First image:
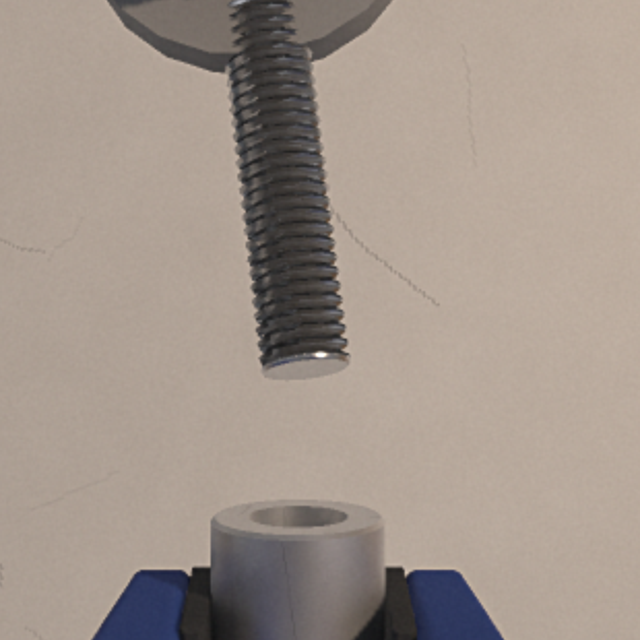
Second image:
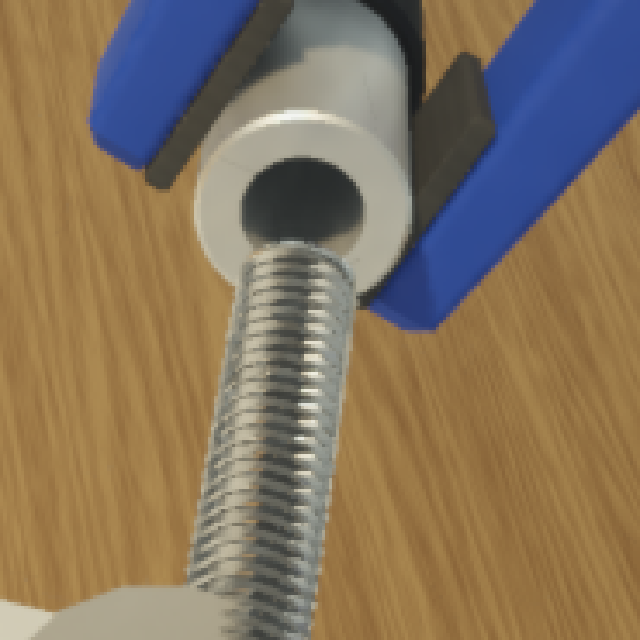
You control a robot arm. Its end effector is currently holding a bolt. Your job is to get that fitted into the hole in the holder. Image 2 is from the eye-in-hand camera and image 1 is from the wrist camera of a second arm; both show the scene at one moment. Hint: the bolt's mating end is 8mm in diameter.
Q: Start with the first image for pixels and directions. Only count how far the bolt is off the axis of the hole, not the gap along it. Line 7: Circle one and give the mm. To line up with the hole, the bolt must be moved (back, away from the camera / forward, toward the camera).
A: Back, away from the camera, 1.1 mm

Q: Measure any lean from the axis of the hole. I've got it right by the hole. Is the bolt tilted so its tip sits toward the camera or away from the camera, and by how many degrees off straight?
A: Tip toward the camera, 20°

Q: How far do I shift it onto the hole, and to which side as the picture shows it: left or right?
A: 0.7 mm to the left

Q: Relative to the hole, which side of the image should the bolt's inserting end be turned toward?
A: Left

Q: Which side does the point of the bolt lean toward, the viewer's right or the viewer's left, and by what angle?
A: The viewer's right, 7°
